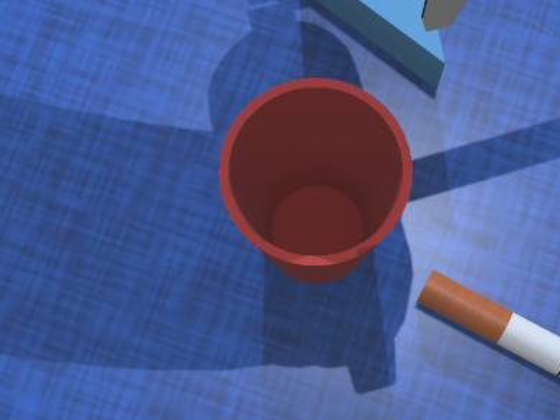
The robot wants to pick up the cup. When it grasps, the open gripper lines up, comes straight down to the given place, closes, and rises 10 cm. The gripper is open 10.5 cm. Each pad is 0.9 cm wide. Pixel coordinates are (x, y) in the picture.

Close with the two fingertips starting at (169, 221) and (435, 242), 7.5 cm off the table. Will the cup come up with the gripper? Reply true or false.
true
